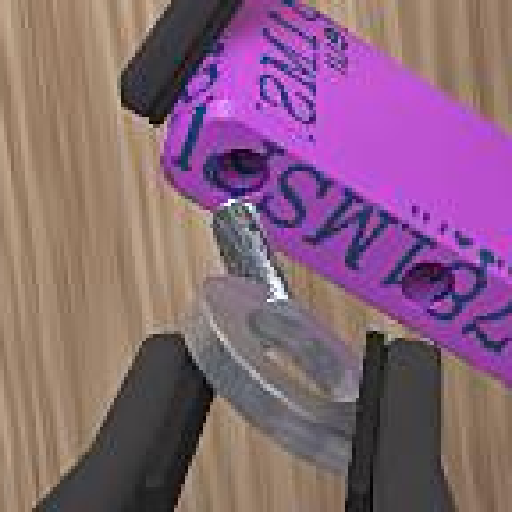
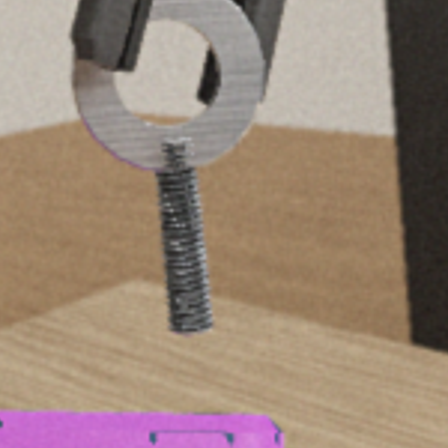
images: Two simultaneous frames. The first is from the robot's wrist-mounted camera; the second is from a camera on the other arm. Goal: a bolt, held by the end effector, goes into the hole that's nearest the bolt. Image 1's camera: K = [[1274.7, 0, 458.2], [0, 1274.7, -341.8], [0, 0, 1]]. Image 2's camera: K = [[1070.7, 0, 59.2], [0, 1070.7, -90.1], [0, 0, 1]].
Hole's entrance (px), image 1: [241, 173]
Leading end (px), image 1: [234, 220]
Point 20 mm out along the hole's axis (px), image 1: [225, 305]
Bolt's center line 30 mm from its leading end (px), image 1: [300, 390]
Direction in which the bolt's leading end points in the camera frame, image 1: [-0.35, -0.06, 0.94]
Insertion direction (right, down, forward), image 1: [-0.09, -0.24, 0.97]
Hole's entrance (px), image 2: [192, 413]
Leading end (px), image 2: [191, 329]
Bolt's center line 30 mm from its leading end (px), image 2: [163, 44]
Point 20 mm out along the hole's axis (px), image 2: [185, 213]
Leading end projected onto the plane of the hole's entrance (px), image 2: [194, 414]
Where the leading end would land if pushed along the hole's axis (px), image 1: [240, 172]
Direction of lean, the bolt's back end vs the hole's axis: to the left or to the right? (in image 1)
Right
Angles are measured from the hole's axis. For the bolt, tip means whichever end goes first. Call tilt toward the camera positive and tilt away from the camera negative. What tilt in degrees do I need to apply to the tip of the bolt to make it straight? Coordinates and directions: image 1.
+12°
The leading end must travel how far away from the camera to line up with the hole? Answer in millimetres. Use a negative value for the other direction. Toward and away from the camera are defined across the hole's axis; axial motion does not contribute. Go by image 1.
+0.2
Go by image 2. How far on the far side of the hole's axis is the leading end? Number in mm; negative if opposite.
-0.1
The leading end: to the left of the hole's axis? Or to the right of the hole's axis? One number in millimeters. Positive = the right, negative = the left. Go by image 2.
+0.2
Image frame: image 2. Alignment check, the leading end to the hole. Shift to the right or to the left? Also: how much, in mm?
Left, 0.2 mm
